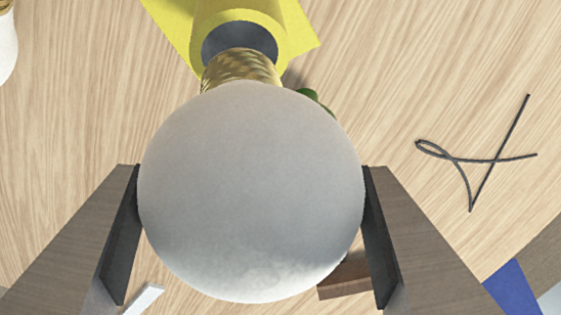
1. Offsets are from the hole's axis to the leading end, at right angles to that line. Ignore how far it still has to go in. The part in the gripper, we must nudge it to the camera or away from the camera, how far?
To the camera, 4 mm.
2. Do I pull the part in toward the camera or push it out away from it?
Pull it in toward the camera, 4 mm.
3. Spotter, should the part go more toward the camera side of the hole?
Yes
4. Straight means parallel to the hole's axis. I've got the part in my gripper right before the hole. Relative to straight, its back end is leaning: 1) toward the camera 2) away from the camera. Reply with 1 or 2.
1
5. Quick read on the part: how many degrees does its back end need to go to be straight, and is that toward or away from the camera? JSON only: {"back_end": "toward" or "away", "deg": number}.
{"back_end": "away", "deg": 12}
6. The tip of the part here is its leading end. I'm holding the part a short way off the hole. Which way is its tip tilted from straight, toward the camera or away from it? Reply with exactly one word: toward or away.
away
